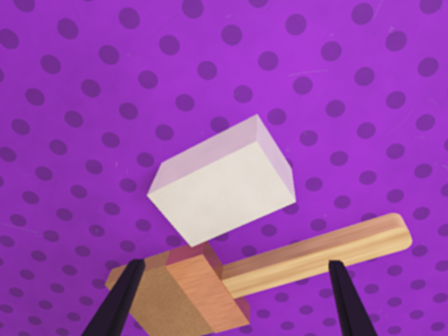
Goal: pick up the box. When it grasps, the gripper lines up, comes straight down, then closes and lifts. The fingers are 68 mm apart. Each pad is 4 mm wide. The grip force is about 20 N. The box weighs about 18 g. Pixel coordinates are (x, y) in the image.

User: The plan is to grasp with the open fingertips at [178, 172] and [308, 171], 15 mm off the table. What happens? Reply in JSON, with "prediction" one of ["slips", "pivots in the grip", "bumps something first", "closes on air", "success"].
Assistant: {"prediction": "bumps something first"}
